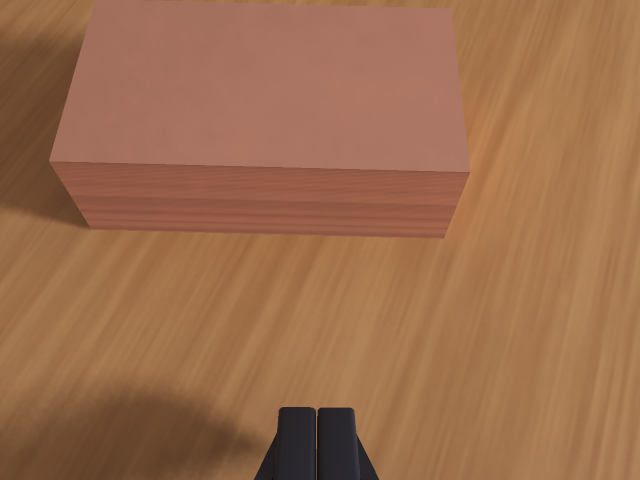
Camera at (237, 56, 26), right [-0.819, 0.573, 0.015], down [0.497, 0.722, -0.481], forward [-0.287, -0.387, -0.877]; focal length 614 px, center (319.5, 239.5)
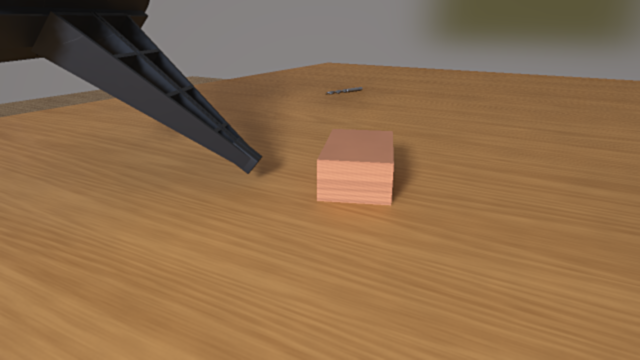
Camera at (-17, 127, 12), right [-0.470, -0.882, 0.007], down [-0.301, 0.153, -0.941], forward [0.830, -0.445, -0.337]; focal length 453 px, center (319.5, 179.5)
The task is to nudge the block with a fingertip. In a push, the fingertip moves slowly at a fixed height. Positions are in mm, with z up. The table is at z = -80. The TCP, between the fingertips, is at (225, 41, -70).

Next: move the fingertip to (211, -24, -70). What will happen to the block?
It slides, and turns clockwise by about 30° (seen from above).

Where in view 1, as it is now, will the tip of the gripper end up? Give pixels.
(189, 117)

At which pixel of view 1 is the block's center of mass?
(270, 119)

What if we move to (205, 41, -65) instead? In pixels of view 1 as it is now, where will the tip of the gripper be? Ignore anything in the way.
(420, 352)
